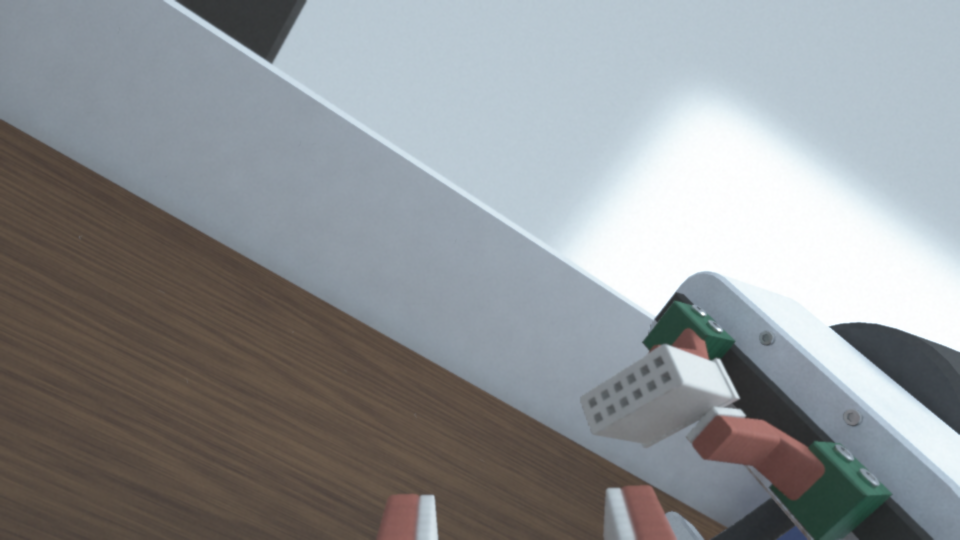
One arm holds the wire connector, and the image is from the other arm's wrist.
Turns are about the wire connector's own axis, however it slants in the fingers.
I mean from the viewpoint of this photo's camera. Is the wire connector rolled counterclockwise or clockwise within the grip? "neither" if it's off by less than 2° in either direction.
clockwise
